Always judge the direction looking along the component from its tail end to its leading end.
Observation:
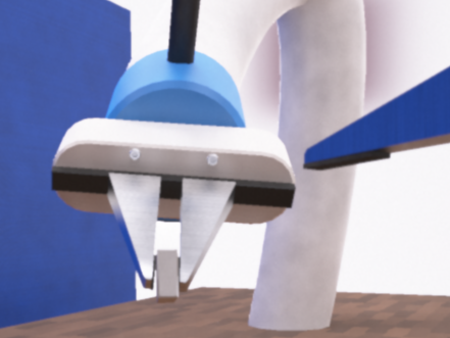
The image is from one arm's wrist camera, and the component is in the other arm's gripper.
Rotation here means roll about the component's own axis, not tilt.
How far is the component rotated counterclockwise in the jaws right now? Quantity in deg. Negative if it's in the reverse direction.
-6
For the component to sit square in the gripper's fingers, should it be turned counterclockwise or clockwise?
Counterclockwise
